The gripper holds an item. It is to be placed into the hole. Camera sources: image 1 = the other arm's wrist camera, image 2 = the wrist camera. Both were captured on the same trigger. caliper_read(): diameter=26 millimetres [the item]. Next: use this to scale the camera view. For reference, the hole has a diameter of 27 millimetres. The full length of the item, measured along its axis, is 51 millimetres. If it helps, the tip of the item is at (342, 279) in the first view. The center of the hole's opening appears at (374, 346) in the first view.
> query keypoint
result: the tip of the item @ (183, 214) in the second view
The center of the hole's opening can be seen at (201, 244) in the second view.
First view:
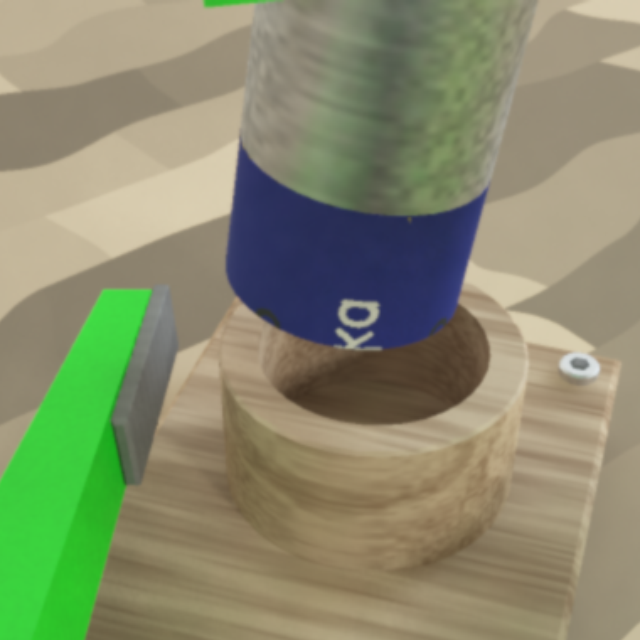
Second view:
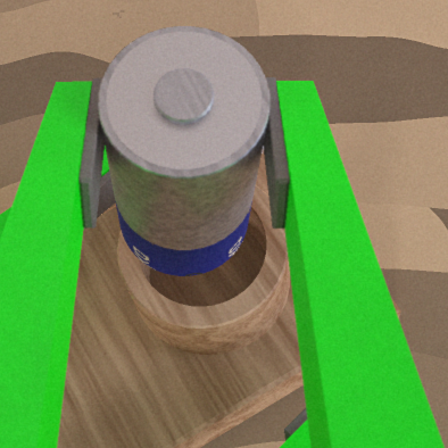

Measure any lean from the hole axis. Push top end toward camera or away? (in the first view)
toward
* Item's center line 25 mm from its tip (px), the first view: (382, 69)
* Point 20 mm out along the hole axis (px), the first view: (380, 198)
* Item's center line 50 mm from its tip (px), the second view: (183, 98)
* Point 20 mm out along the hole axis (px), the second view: (190, 203)
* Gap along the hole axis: 9.4 mm
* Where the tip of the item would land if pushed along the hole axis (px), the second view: (188, 233)
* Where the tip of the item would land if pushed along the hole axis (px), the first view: (341, 344)

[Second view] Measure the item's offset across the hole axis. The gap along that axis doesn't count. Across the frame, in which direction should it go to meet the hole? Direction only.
right
